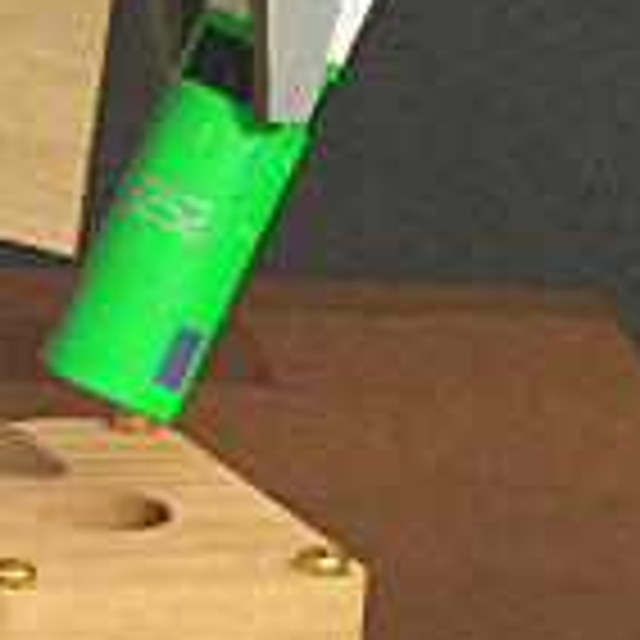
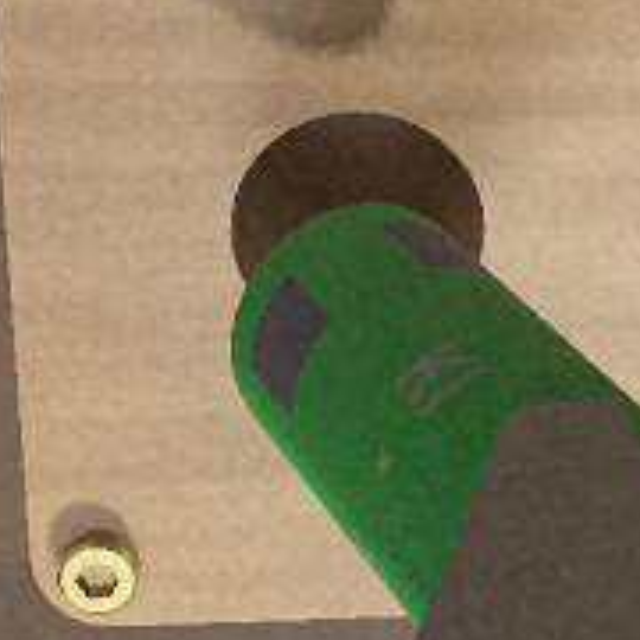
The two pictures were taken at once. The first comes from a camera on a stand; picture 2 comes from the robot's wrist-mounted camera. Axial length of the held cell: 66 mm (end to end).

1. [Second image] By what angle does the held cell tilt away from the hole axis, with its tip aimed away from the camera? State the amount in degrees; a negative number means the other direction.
5
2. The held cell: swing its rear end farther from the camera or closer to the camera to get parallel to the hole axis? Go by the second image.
Farther
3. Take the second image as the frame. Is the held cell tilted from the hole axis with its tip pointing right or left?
Left
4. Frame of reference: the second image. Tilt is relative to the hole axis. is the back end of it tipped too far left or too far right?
right
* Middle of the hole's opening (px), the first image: (95, 509)
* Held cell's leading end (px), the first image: (103, 393)
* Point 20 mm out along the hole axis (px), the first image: (106, 355)
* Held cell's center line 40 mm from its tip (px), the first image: (242, 102)
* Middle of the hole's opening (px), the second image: (357, 229)
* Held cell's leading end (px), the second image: (351, 324)
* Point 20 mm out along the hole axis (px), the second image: (349, 361)
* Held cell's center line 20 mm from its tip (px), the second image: (470, 450)
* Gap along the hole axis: 15 mm
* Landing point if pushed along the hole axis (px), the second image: (357, 228)
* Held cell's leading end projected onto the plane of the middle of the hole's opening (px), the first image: (94, 509)
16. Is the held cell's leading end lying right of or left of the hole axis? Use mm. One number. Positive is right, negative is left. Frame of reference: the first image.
0
